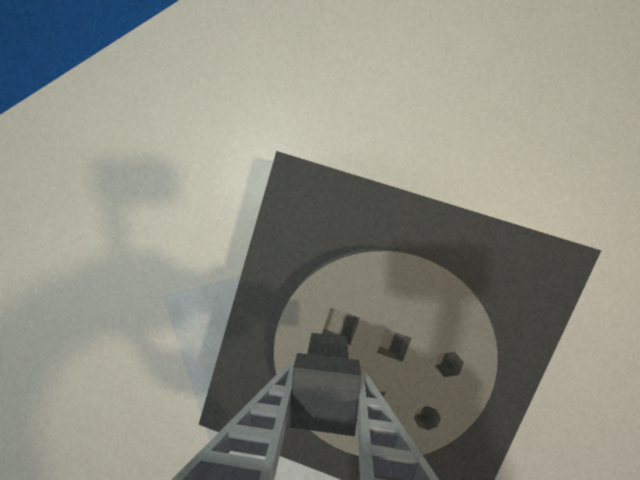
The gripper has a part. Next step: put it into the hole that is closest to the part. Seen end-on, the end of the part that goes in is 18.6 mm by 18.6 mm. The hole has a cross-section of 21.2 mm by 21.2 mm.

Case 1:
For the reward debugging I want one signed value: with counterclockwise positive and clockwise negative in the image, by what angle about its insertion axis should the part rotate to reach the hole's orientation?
-13°
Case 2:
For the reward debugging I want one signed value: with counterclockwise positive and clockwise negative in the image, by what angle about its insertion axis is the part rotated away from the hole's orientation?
13°
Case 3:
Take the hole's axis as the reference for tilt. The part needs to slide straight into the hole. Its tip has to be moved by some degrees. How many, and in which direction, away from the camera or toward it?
2 degrees, away from the camera.
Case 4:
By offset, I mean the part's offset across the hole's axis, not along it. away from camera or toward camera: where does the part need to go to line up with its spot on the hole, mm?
away from camera, 5.5 mm
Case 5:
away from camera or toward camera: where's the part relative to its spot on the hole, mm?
toward camera, 5.5 mm
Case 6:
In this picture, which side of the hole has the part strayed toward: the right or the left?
It has strayed toward the left.
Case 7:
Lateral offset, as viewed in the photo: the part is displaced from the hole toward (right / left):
Left
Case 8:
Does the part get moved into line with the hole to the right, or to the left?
right
